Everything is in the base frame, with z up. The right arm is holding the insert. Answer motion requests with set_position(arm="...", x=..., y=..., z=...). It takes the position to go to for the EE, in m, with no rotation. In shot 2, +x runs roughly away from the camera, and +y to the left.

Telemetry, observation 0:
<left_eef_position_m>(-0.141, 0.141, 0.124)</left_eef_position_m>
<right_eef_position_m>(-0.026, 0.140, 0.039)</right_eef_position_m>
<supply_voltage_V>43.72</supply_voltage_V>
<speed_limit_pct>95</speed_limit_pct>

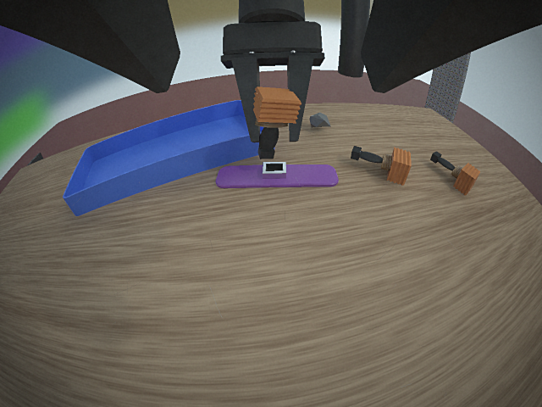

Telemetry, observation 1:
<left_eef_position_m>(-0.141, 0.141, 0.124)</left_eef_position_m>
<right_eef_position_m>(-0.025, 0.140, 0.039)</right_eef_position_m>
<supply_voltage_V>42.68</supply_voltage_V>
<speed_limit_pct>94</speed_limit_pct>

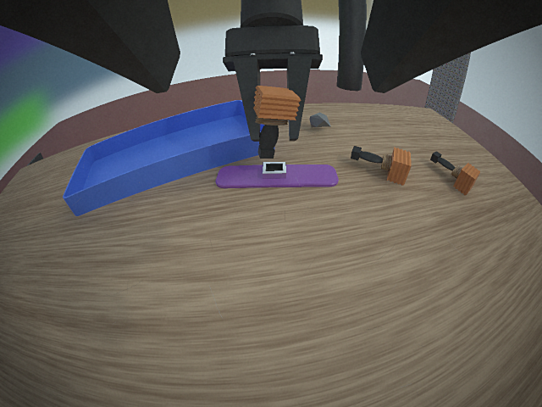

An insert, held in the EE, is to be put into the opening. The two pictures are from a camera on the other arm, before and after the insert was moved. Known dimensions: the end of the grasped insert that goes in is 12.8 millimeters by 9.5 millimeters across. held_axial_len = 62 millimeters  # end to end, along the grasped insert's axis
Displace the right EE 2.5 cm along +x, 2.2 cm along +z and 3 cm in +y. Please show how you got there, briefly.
Now at (-0.025, 0.140, 0.039)
Move by (0.025, 0.030, 0.022)
x: -0.025 + 0.025 = 0.000
y: 0.140 + 0.030 = 0.170
z: 0.039 + 0.022 = 0.061
Answer: set_position(arm="right", x=0.000, y=0.170, z=0.061)
